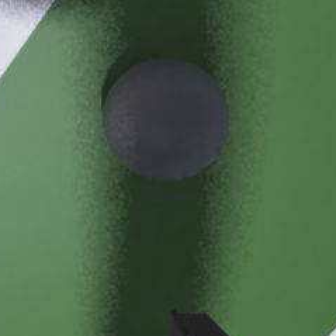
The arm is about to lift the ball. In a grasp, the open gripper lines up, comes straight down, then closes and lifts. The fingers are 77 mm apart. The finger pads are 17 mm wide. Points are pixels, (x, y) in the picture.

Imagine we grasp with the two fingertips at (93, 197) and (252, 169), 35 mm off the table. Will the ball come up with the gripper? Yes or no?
No
